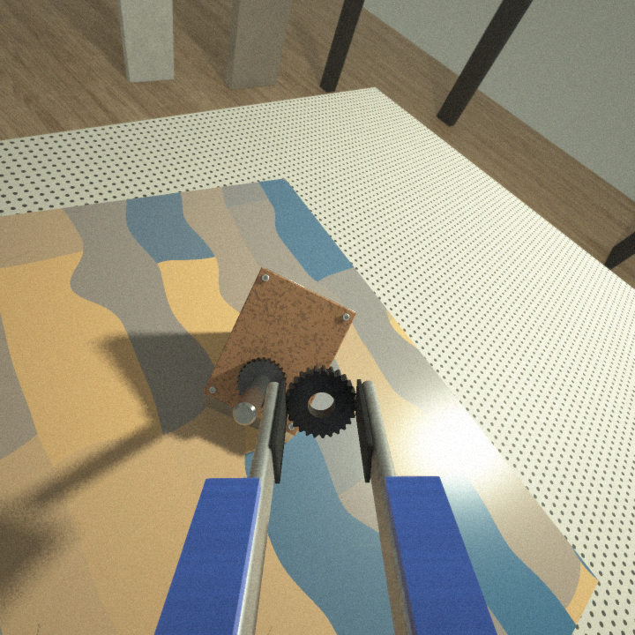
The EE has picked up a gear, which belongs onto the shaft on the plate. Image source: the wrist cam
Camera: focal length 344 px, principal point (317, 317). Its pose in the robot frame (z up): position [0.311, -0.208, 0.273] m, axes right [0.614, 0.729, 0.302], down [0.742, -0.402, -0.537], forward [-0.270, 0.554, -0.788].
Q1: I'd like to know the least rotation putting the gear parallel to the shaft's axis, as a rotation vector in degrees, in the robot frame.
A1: [-3, -5, -3]
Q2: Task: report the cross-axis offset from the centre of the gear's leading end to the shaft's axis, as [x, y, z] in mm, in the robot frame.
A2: [-14.6, -31.9, -18.5]
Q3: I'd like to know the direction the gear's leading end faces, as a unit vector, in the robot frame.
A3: [-0.43, 0.60, -0.67]
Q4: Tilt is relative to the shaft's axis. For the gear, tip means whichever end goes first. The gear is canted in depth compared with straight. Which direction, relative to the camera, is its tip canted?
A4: Toward the camera
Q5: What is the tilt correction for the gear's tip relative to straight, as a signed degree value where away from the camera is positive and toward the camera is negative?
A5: +6°
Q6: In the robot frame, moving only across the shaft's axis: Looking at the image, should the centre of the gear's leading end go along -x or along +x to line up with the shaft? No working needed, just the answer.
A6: -x
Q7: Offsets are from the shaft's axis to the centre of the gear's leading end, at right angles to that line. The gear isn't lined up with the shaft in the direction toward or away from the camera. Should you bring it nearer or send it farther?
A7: Farther
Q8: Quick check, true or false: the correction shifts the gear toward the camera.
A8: False
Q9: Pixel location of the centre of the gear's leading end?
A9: (320, 398)
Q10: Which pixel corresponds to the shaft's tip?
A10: (244, 414)
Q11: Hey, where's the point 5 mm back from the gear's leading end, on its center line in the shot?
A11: (321, 402)
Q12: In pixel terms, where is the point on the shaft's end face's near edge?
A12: (246, 406)
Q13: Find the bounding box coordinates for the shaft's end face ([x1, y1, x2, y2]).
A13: [234, 405, 253, 423]
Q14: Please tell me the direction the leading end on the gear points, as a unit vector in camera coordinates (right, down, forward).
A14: [-0.03, -0.21, 0.98]
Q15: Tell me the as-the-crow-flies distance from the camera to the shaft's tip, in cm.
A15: 18.1 cm
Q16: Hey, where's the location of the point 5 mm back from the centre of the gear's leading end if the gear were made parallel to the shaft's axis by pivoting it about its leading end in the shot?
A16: (321, 401)
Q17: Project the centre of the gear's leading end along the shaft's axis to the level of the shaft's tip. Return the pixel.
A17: (320, 391)
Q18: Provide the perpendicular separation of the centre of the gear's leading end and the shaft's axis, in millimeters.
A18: 39.7
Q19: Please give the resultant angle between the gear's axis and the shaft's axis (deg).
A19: 7
